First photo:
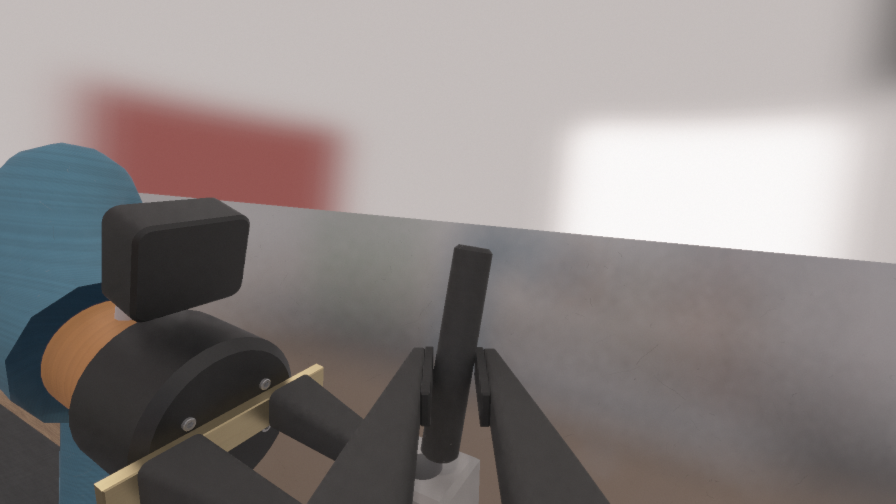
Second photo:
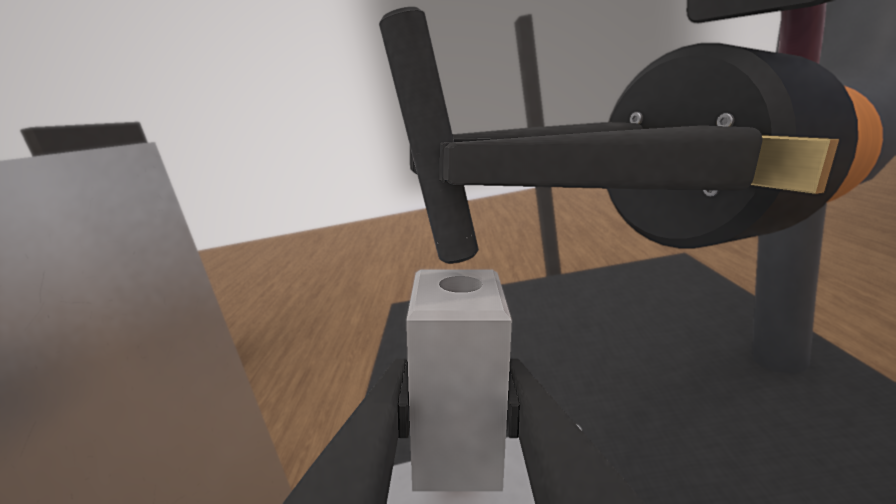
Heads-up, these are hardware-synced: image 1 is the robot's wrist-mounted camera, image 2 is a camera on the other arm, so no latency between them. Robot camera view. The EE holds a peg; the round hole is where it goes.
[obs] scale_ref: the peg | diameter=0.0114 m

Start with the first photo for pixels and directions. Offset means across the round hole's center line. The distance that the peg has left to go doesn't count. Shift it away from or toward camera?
Away
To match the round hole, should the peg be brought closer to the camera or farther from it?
Farther
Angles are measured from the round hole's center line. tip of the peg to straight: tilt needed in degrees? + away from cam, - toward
+10°
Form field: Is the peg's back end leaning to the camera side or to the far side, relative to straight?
The back end leans 10° to the far side.
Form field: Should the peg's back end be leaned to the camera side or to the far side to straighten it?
The back end should be leaned 10° to the camera side.
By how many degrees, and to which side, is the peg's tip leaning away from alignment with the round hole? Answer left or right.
9 degrees, left
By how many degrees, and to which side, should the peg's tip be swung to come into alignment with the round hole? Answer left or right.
9 degrees, right
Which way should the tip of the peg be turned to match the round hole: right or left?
Right
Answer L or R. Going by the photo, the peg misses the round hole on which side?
R
